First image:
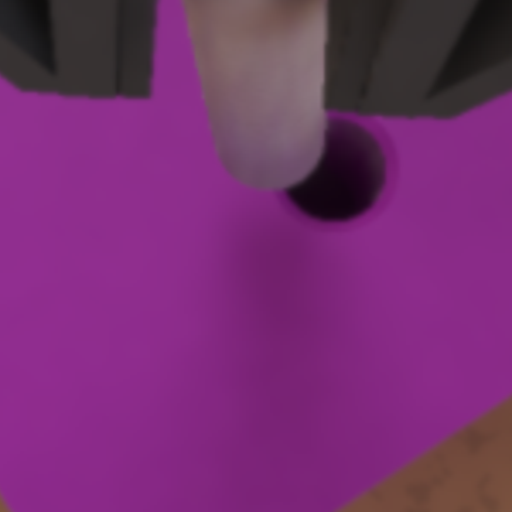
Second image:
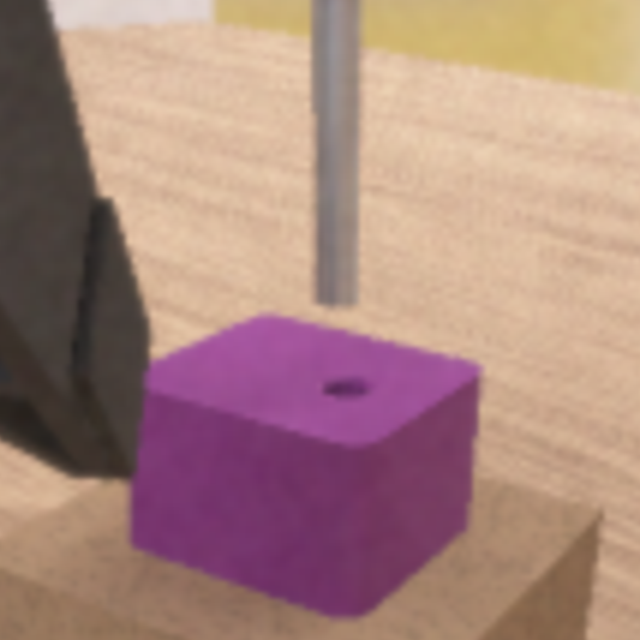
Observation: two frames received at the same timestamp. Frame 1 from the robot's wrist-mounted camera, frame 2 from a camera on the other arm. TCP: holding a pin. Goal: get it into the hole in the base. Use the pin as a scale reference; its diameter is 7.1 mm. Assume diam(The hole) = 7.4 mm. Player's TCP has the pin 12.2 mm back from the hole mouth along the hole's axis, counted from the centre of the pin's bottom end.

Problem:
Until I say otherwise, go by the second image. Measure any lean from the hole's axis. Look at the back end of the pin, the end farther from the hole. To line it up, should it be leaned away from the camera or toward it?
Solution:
Toward it
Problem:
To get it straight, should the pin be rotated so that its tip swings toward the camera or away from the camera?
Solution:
Away from the camera
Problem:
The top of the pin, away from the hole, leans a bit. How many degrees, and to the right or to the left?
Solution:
2° to the left
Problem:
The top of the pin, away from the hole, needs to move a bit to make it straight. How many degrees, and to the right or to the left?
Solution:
2° to the right
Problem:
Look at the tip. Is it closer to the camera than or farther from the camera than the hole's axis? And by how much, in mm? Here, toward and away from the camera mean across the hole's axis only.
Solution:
4.8 mm farther
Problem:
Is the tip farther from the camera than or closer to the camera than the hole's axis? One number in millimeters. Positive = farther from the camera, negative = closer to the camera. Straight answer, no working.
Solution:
4.8
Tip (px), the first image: [269, 135]
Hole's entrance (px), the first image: [334, 168]
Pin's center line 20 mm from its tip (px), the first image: [264, 77]
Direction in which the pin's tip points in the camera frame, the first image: [0.05, 0.19, 0.98]
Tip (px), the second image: [335, 301]
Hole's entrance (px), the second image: [345, 386]
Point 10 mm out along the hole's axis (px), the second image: [348, 325]
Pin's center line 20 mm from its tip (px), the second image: [336, 171]
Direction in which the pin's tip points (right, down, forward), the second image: [-0.01, 0.93, 0.37]
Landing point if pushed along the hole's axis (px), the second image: [333, 375]
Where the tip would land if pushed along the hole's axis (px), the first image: [258, 164]
